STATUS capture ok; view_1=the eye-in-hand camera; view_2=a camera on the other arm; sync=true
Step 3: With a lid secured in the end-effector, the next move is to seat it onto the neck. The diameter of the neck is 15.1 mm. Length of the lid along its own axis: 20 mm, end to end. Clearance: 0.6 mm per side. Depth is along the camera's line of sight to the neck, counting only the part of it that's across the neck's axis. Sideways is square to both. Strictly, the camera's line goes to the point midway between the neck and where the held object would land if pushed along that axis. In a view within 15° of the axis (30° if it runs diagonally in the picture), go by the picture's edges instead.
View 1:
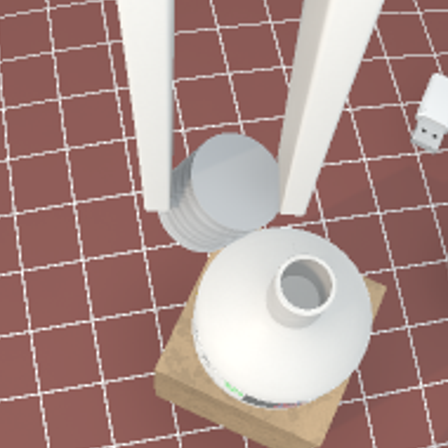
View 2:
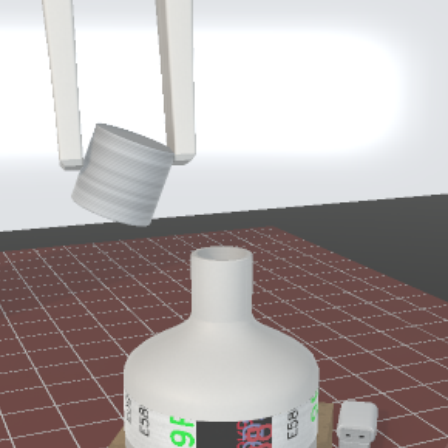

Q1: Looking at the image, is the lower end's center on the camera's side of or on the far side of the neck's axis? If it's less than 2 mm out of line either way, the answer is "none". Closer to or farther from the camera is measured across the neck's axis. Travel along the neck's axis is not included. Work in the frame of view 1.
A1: Far side
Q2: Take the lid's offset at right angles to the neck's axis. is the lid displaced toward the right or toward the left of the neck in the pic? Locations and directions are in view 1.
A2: toward the left
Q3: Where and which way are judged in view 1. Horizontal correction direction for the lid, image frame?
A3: right
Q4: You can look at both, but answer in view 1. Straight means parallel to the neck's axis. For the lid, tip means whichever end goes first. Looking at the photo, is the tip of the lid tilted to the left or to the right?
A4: To the left.
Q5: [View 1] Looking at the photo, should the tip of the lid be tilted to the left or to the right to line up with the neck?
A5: To the right.
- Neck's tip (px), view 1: (306, 284)
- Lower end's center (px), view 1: (200, 207)
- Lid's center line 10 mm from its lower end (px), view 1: (218, 194)
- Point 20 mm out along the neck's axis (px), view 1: (324, 259)
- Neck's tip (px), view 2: (221, 253)
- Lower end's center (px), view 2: (110, 210)
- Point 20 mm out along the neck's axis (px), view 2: (222, 172)
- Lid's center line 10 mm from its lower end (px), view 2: (123, 173)
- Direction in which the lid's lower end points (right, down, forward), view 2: [-0.35, 0.92, 0.16]
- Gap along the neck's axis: 8.7 mm
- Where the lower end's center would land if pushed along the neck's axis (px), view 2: (111, 244)
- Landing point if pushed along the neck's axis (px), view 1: (198, 220)
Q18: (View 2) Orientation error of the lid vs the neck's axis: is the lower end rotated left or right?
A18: Left
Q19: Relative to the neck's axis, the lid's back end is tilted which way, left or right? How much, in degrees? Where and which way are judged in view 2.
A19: 20.5 degrees right
